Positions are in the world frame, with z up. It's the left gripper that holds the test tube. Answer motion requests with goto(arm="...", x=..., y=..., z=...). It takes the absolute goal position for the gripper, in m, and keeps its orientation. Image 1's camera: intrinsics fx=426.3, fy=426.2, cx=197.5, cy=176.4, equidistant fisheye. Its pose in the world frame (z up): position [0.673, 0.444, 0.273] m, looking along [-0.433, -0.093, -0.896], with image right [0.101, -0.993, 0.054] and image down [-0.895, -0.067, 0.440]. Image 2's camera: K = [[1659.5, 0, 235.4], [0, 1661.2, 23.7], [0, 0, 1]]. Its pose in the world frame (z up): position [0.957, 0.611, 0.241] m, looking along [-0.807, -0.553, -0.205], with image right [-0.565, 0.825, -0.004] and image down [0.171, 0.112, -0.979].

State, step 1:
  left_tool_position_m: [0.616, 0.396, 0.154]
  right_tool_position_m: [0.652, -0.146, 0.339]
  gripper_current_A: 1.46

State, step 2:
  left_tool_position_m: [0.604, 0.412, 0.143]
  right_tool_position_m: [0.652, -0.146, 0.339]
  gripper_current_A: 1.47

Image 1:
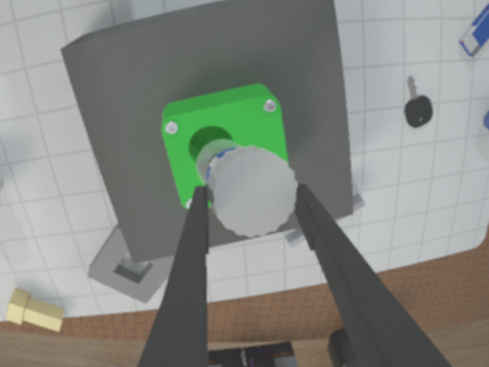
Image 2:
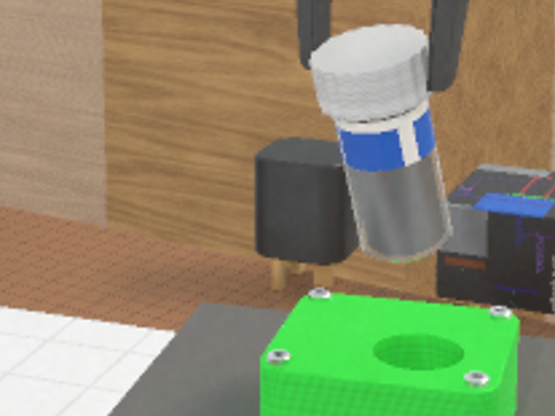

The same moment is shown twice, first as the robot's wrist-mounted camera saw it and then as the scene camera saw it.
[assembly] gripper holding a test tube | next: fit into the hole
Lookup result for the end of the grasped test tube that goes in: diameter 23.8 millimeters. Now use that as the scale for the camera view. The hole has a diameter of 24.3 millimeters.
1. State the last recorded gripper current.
1.47 A
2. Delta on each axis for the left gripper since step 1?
[-0.012, 0.016, -0.011]
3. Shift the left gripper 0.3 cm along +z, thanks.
goto(arm="left", x=0.604, y=0.412, z=0.146)
